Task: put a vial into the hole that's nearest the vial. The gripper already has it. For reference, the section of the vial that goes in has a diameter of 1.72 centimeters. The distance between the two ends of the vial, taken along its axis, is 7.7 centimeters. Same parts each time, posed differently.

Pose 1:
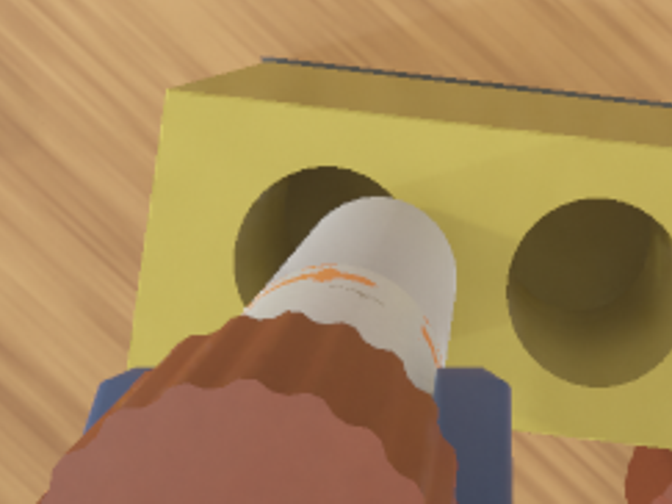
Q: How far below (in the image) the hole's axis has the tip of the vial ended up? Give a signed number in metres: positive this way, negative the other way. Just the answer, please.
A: 0.0015

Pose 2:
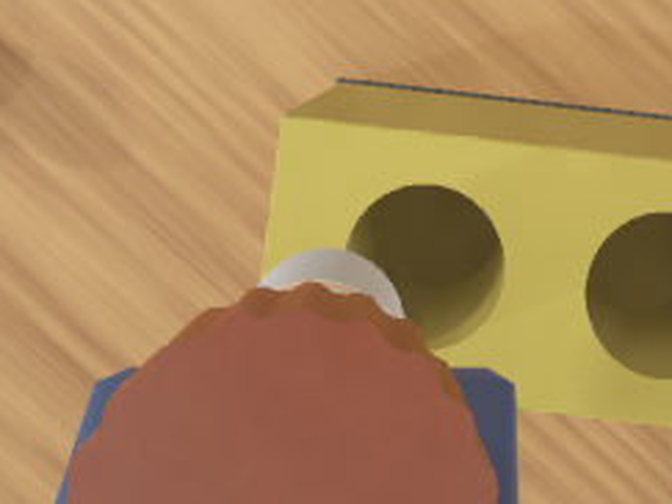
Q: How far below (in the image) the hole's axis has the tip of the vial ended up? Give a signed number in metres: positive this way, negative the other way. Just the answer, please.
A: 0.0025

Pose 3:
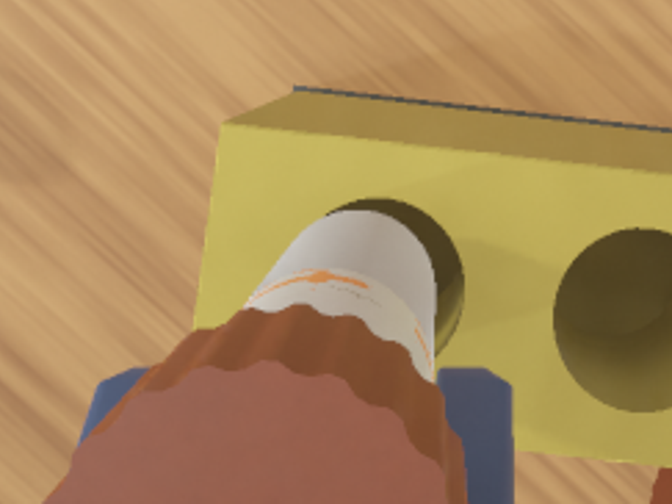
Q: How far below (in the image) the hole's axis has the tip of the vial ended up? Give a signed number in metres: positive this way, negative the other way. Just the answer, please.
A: -0.0011
